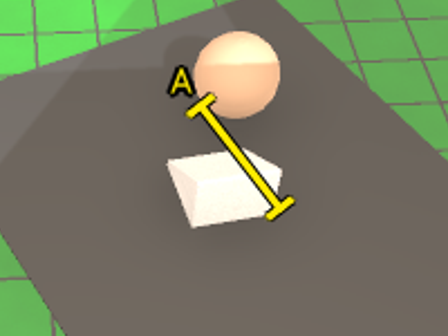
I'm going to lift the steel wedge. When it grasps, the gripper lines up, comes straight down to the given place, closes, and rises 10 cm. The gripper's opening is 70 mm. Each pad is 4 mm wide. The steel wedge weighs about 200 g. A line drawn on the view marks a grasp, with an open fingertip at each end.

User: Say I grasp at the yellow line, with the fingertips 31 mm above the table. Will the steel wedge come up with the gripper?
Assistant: No
